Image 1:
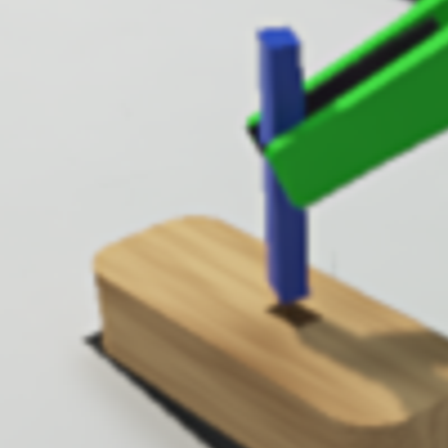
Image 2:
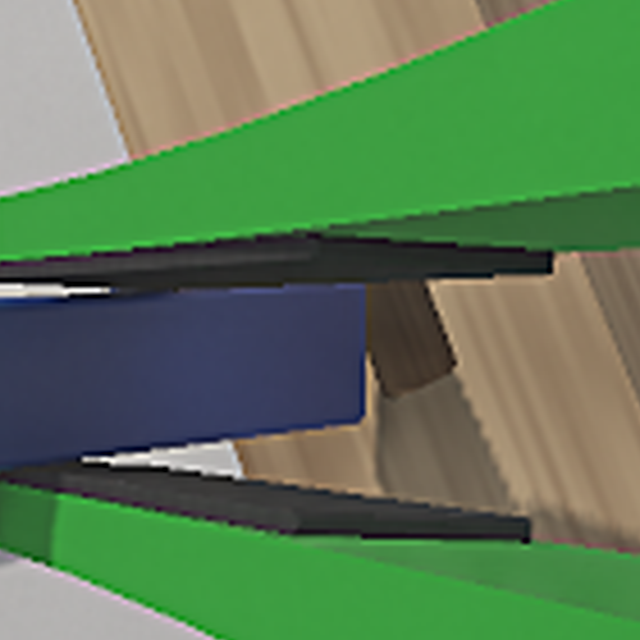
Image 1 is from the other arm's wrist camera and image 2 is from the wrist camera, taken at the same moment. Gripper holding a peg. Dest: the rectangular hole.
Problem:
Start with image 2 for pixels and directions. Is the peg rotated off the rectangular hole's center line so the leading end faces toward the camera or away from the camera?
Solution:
away

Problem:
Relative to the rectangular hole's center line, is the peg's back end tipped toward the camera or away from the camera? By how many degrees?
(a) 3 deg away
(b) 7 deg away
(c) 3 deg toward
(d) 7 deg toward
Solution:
c

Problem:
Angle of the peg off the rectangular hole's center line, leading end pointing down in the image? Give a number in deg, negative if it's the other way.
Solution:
0

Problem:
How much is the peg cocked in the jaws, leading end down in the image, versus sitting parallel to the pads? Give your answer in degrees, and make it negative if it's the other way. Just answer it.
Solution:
-5

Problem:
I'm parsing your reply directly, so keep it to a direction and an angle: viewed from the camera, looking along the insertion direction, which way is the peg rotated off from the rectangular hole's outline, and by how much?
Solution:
clockwise 25°

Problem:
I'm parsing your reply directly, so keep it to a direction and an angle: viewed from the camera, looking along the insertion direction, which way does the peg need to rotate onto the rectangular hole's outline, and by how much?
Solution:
counterclockwise 25°

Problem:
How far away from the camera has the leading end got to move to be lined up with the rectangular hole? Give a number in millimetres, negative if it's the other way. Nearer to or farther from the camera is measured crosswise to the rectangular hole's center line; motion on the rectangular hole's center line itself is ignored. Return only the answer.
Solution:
-1

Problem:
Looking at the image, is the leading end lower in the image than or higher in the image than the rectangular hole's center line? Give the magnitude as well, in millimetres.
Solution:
2 mm lower

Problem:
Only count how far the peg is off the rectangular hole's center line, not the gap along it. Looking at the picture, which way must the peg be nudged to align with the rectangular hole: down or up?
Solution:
Up
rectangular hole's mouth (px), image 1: [293, 313]
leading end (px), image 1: [288, 288]
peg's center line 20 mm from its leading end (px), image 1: [284, 184]
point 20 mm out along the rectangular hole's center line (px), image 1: [285, 213]
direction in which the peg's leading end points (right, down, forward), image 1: [0.04, 0.87, 0.49]
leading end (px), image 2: [327, 352]
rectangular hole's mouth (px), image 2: [396, 319]
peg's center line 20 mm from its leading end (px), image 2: [136, 369]
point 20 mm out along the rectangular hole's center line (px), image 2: [205, 335]
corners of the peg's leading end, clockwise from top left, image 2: [291, 280], [366, 280], [364, 425], [289, 420]
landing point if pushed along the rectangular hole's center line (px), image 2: [383, 346]
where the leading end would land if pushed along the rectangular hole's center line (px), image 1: [291, 319]

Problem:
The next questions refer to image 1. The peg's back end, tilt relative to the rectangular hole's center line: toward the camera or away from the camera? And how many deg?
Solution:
1 deg away
